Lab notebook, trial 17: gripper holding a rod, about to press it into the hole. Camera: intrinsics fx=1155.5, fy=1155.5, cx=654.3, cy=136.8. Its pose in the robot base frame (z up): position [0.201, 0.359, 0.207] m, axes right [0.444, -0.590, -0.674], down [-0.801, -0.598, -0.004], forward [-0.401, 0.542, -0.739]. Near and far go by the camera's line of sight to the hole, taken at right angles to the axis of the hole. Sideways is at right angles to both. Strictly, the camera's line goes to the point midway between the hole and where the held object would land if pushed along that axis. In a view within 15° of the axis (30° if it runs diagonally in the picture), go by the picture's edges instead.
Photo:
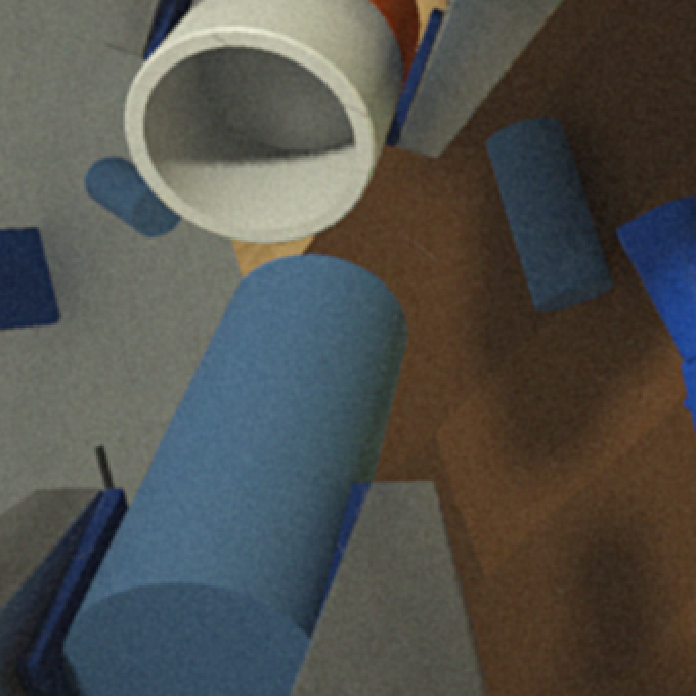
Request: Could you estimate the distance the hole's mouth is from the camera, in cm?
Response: 14.9 cm

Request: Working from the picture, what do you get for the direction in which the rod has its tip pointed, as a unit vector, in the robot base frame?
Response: [0.00, 0.78, -0.63]

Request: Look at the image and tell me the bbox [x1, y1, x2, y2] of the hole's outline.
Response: [143, 46, 355, 229]

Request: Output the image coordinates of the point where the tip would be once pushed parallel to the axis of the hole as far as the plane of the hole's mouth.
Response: (351, 235)

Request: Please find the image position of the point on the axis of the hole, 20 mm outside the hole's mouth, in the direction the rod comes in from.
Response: (199, 229)

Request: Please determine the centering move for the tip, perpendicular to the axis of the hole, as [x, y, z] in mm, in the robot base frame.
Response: [7.7, 9.7, 12.1]

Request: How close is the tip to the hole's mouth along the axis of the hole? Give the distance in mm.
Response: 19.4 mm

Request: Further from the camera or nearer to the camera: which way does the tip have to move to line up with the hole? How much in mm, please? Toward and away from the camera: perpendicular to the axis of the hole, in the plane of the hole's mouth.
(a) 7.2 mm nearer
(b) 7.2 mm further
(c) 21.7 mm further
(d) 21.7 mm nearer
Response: a

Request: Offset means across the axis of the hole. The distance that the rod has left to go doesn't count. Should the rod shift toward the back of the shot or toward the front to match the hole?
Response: Toward the front

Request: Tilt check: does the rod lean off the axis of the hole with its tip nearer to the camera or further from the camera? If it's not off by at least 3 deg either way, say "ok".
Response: ok

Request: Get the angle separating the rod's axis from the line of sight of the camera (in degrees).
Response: 39 deg

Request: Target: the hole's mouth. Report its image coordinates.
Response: (250, 141)

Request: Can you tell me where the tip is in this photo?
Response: (317, 328)

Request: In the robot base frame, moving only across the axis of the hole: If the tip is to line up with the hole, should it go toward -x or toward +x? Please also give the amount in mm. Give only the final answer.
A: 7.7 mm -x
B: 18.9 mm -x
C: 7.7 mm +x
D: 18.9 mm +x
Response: C

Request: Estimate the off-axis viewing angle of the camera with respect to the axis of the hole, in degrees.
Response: 32 deg

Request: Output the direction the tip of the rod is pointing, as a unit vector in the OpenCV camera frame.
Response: [-0.04, -0.46, 0.88]
